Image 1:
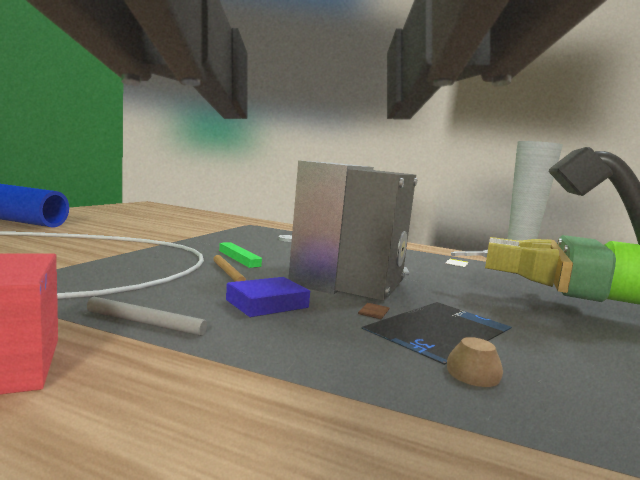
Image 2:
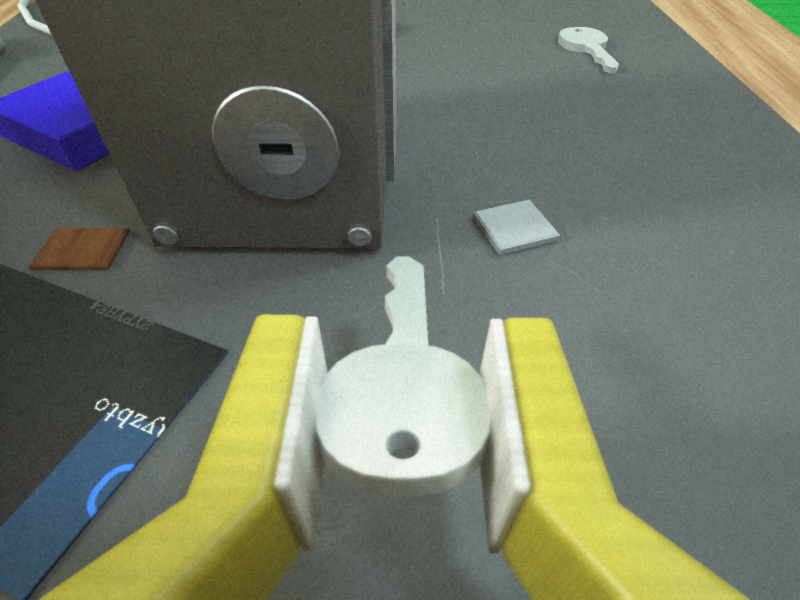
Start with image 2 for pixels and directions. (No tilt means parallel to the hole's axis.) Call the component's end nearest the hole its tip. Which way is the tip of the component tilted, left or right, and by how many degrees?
Right, 1.9 degrees
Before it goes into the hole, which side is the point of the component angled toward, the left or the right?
It's angled toward the right.
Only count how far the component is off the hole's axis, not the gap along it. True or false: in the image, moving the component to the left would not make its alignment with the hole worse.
True
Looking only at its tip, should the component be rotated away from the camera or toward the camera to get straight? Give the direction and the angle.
Toward the camera, 10.1°
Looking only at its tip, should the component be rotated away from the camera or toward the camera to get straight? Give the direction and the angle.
Toward the camera, 10.1°
